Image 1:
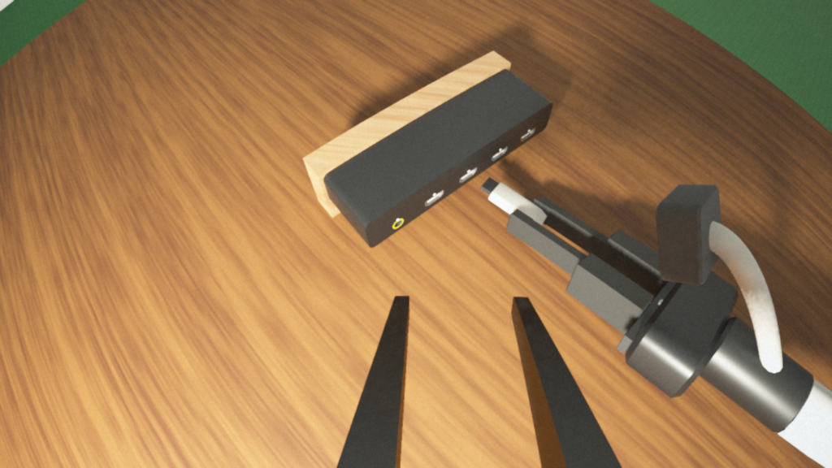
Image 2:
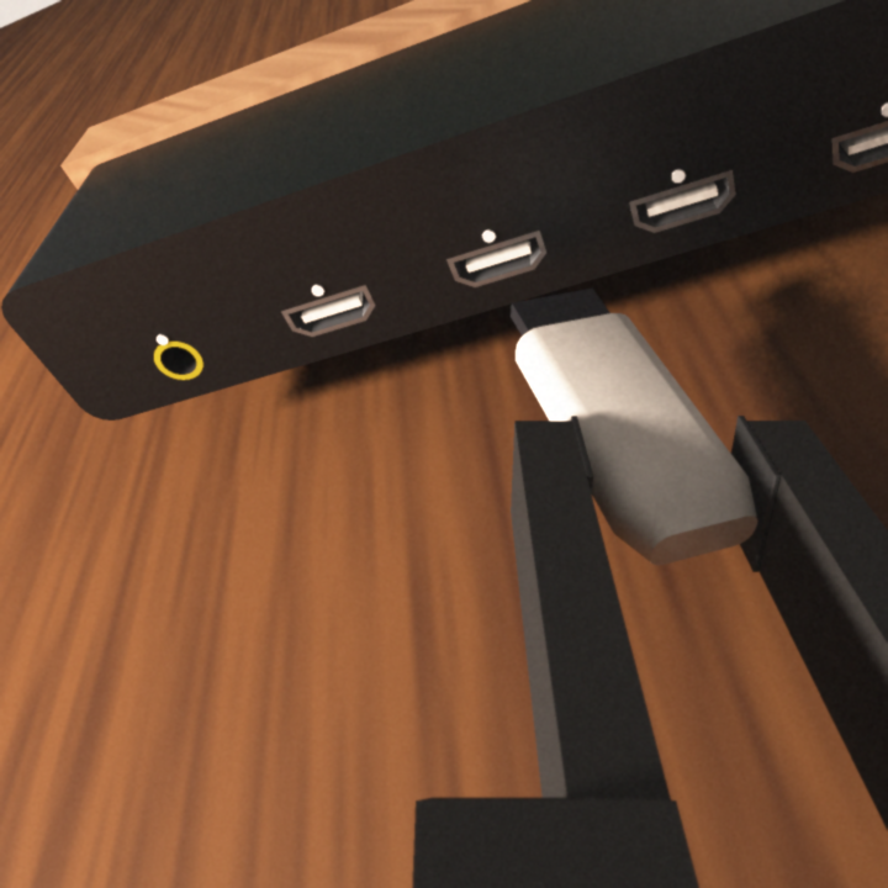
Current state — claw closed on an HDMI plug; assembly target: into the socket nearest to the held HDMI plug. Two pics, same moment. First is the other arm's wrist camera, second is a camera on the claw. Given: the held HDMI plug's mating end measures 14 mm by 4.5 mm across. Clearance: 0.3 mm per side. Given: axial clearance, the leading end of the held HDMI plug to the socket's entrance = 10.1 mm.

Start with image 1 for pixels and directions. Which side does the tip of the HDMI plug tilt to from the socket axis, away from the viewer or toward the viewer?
Toward
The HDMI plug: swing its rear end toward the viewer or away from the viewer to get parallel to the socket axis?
Toward
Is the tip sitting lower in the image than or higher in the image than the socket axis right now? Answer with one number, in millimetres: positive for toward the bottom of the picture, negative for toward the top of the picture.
-3.8
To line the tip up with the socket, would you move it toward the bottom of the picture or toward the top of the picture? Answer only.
Down
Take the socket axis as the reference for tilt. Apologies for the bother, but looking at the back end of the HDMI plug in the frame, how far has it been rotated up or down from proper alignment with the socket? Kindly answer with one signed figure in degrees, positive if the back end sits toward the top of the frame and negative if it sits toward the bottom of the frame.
+9°
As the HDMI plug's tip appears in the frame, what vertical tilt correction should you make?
Tip tilted up
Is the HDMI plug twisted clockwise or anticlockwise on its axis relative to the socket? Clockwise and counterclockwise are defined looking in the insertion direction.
Clockwise
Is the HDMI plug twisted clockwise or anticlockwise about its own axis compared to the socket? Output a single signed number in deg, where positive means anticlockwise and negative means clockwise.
-20
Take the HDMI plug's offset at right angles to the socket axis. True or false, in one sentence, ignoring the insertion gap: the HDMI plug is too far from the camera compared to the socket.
True, it is too far from the camera.
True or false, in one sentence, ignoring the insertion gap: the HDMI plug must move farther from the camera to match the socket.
False, it must not move farther from the camera.
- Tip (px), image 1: [484, 183]
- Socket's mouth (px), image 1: [468, 175]
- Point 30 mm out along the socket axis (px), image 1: [497, 202]
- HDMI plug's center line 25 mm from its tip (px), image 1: [513, 202]
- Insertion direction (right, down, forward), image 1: [-0.63, -0.68, 0.38]
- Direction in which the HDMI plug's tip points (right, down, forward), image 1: [-0.81, -0.57, 0.17]
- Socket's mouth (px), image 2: [498, 261]
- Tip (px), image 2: [550, 306]
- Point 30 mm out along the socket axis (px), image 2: [507, 371]
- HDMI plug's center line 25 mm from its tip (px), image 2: [616, 405]
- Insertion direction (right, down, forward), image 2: [0.00, -0.68, 0.73]
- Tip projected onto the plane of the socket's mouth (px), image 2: [545, 272]
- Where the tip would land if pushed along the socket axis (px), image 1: [474, 174]
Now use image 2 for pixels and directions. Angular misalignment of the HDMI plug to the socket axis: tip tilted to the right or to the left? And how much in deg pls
Left, 17°
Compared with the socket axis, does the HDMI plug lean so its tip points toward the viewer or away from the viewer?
Toward
